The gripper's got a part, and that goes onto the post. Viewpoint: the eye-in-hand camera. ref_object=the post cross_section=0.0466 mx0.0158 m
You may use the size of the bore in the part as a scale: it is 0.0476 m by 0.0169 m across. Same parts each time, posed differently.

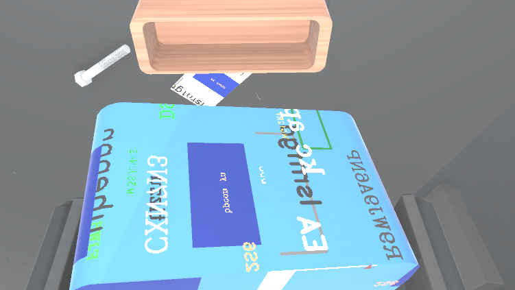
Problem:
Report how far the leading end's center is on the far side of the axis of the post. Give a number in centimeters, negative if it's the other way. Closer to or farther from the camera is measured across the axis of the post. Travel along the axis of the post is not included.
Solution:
0.9
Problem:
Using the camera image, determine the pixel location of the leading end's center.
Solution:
(229, 141)
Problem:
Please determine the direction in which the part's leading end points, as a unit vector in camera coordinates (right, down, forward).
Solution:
[-0.13, -0.73, 0.67]

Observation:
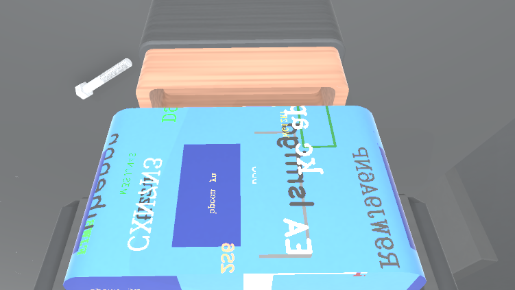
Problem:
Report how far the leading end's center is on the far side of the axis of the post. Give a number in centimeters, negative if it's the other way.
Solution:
0.0
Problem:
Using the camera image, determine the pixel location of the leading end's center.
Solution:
(242, 141)
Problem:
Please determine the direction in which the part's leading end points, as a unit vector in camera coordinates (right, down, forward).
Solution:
[-0.01, -0.74, 0.67]
